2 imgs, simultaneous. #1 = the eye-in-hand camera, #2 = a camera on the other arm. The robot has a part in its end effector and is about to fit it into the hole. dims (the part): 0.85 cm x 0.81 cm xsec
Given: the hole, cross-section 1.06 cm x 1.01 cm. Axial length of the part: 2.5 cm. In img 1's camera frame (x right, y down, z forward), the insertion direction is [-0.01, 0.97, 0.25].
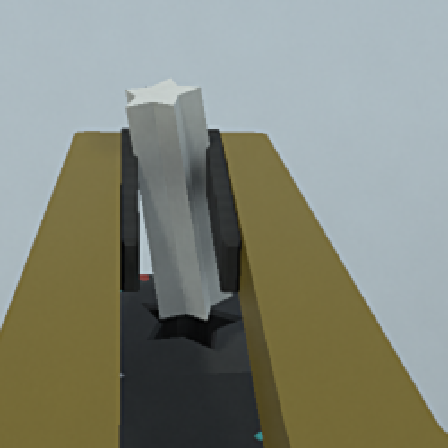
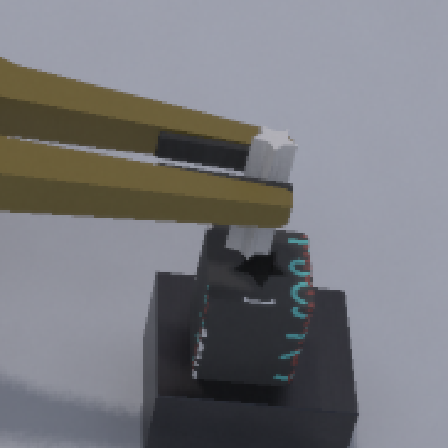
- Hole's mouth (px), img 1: [189, 319]
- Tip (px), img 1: [192, 301]
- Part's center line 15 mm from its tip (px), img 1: [172, 176]
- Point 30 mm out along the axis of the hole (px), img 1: [194, 71]
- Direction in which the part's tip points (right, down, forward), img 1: [0.15, 0.96, 0.21]
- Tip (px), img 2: [247, 246]
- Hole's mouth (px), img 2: [259, 264]
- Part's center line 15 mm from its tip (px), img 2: [264, 181]
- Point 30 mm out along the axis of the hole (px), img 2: [289, 146]
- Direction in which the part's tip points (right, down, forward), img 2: [-0.21, 0.81, 0.55]
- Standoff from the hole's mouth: 4 mm
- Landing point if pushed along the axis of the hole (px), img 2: [243, 262]
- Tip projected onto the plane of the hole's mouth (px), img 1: [191, 336]
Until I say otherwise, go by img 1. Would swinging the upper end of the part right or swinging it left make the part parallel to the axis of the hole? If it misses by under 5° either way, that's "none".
Right
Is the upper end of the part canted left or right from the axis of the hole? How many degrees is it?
9° left
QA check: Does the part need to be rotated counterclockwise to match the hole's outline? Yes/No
Yes
